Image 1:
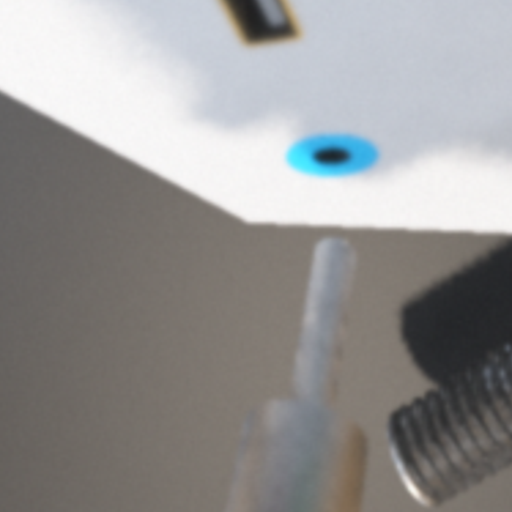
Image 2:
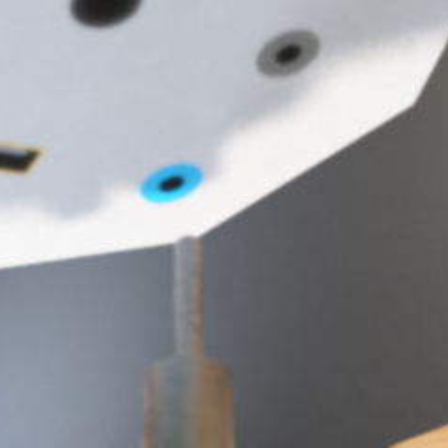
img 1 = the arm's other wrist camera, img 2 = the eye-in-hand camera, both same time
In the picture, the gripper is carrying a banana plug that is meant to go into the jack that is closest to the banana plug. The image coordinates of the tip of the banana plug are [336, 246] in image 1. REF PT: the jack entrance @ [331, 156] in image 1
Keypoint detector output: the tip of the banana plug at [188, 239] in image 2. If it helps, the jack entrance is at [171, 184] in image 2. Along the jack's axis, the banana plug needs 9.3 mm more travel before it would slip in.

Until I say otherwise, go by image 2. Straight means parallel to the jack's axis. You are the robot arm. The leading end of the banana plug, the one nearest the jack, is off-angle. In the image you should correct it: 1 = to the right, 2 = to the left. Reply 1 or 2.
2
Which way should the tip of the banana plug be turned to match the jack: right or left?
Left
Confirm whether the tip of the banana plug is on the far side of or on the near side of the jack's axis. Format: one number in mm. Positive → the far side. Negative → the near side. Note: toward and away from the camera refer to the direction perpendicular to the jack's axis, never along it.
0.1
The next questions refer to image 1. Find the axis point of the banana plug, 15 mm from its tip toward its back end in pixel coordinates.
[312, 398]
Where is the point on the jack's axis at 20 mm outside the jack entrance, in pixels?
[342, 362]
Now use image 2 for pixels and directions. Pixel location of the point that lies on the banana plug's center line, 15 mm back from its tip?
[188, 349]
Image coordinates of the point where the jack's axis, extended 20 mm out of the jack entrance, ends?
[208, 312]
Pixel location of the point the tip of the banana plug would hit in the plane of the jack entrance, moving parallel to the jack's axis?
[172, 184]
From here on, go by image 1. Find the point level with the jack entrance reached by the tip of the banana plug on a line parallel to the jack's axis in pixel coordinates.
[332, 156]
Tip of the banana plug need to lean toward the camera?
Yes
